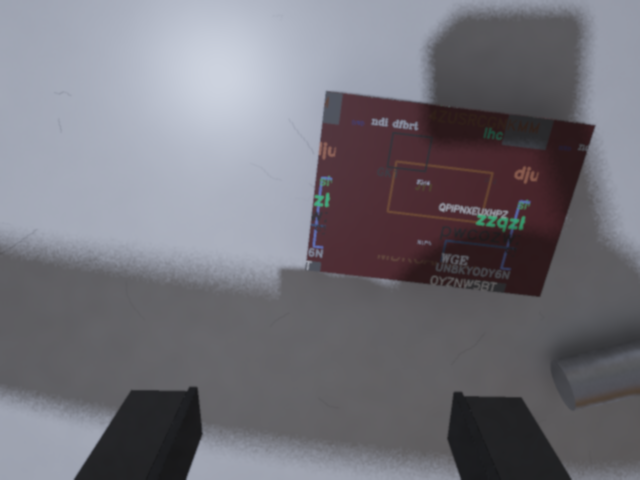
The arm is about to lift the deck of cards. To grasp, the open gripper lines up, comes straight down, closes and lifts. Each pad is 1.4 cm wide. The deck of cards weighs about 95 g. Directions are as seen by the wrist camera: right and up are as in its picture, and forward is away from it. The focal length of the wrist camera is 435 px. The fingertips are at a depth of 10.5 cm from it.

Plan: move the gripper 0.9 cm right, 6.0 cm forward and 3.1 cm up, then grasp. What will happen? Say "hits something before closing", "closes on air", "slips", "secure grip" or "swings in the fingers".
closes on air

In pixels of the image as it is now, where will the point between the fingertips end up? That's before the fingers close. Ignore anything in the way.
(345, 267)
